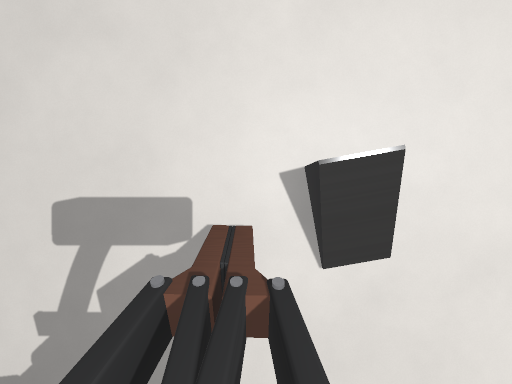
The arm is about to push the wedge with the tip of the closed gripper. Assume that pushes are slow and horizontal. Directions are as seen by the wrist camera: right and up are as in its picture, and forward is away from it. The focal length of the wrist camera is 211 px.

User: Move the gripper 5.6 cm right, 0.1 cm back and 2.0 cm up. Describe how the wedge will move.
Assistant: It slides along with almost no turn.

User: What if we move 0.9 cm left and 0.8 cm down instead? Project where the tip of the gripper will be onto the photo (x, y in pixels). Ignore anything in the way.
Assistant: (218, 255)

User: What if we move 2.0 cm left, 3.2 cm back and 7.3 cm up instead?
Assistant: (177, 88)
